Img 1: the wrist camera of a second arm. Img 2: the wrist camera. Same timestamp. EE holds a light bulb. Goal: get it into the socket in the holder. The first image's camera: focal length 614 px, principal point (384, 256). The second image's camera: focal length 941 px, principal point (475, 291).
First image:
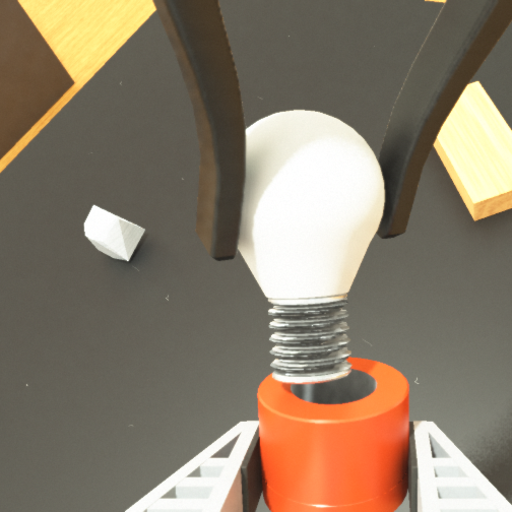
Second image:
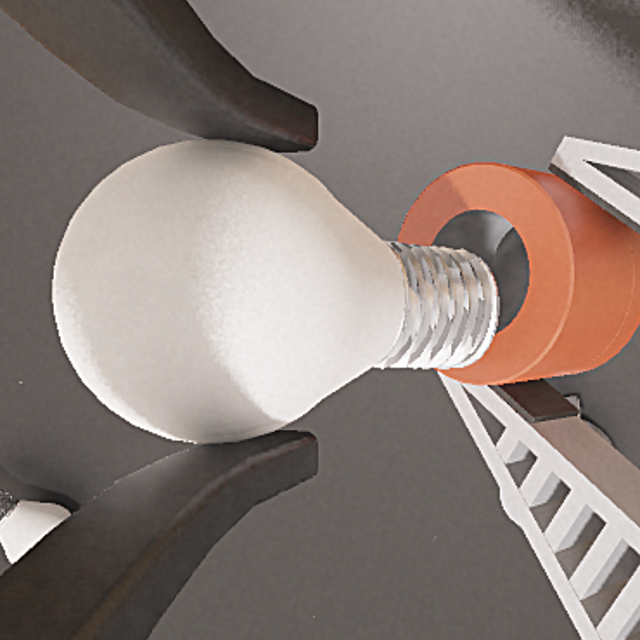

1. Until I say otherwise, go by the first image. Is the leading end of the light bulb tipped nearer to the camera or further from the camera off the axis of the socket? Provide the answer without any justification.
nearer
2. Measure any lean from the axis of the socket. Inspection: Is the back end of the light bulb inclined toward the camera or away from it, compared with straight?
The back end is inclined 11° away from the camera.
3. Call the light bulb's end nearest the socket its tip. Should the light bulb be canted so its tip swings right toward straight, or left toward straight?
Left
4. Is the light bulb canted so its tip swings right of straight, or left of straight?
Right
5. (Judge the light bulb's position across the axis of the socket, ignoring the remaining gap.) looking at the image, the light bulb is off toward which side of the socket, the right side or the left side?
the left side
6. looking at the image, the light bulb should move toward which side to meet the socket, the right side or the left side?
the right side
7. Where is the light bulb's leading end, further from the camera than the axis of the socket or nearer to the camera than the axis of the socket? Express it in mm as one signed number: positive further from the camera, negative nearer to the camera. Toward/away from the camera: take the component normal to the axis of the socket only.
-2
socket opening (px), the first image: (334, 384)
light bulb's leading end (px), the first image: (312, 375)
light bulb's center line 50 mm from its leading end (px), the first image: (299, 134)
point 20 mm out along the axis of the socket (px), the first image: (332, 295)
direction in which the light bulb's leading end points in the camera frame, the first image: [0.05, 1.00, 0.03]
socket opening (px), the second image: (475, 273)
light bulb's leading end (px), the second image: (460, 309)
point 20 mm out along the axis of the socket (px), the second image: (383, 271)
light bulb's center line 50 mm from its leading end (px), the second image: (107, 283)
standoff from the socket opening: 4 mm
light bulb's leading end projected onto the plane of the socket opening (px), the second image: (475, 309)
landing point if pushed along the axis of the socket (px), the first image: (312, 390)
